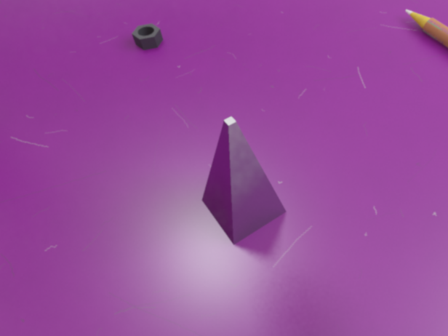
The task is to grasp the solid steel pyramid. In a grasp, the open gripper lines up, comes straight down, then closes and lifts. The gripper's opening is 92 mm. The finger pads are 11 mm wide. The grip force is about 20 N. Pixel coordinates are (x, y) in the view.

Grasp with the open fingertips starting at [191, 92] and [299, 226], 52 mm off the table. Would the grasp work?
Yes.
